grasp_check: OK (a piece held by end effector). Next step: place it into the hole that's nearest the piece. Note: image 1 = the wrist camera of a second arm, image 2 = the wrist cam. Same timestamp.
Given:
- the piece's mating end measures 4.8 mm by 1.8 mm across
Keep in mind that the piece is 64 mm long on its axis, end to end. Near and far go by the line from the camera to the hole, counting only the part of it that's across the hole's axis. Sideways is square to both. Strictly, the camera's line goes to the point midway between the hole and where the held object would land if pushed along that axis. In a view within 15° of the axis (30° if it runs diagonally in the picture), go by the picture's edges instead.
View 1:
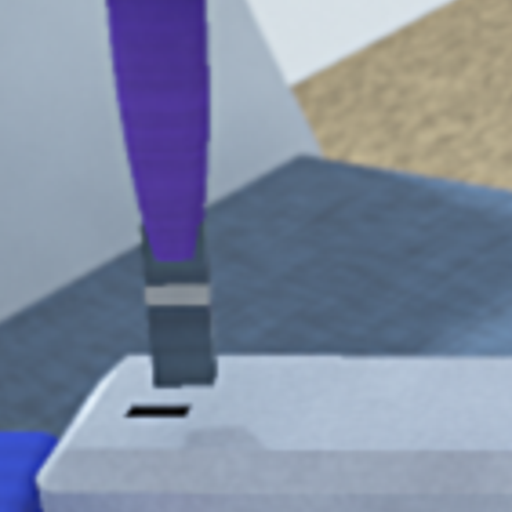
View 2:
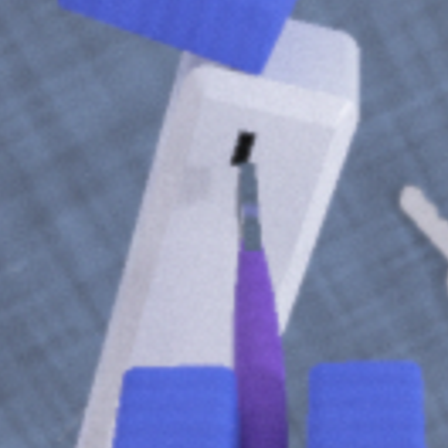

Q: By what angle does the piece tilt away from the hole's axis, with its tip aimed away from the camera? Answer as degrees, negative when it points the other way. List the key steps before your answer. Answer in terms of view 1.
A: If it were straight, the piece would be seen about 61° from end-on
It's seen about 66° from end-on
Its tail end leans 66 - 61 = 5° further from the camera, so its tip points nearer to the camera
Final answer: -5
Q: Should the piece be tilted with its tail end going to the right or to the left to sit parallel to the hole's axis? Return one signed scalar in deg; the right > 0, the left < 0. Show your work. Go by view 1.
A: Tip at (186, 383)
30 mm back along its center line: (158, 28)
If it were straight, that would be at (135, 39)
The difference has a component of 25.2 px to the right
At about 13.91 px/mm, that's 25.2 / 13.91 = 1.8 mm
Its tail end leans asin(1.8 / 30) = 3° that way, so its tip points to the left
Final answer: -3
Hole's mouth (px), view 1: (158, 411)
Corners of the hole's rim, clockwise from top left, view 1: (131, 404), (192, 404), (185, 417), (123, 417)
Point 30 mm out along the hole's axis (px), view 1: (105, 69)
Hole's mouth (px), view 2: (243, 149)
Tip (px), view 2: (245, 178)
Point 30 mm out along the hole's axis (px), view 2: (226, 334)
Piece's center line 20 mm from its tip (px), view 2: (253, 306)
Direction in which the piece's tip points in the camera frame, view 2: [-0.12, -0.63, 0.77]
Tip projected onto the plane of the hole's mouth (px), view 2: (246, 167)
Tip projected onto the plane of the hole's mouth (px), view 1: (189, 405)
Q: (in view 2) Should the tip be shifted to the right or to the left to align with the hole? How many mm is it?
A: 0.5 mm left
